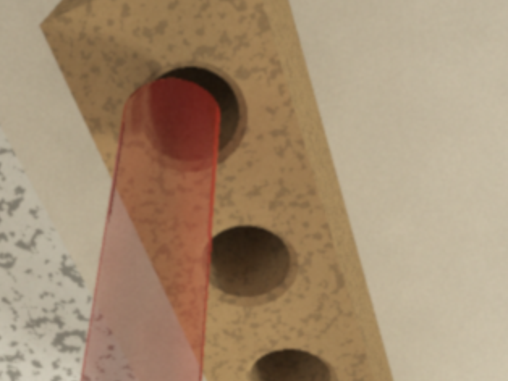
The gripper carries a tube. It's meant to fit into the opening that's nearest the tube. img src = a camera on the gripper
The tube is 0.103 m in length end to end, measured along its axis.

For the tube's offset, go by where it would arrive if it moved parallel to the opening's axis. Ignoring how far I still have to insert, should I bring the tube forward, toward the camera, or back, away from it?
I should bring it back.
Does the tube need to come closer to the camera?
No.
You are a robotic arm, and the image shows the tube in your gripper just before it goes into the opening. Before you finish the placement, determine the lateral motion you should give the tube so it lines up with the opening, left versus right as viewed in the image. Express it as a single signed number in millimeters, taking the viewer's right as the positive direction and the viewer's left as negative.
+3 mm
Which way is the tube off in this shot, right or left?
It's off to the left.
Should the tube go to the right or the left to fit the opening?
It should go to the right.
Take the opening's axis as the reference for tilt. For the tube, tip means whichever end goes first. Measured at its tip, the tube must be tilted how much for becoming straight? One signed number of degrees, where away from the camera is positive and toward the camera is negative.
+20°
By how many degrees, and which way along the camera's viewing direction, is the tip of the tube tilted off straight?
20° toward the camera
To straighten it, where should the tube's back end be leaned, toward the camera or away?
It should be leaned toward the camera.
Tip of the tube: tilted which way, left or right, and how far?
7° to the left
